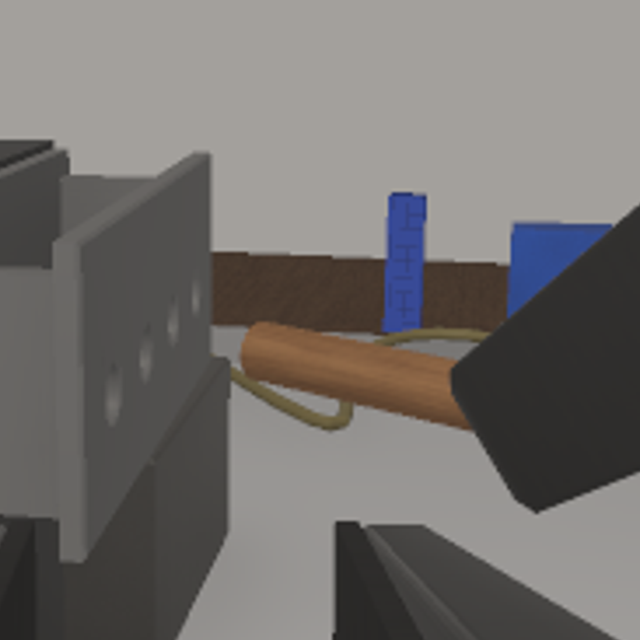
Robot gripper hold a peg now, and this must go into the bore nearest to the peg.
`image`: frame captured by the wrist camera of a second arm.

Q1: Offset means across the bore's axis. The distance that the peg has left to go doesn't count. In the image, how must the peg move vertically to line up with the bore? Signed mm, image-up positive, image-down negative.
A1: -5.0 mm
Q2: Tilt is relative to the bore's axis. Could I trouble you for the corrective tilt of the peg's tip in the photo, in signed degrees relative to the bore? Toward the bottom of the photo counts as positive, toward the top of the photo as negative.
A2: +8°
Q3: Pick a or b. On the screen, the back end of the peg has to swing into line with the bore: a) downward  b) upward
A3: b
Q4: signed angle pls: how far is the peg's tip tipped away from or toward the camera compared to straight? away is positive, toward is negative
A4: +31°
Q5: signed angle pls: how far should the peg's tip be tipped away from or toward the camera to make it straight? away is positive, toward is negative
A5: -31°
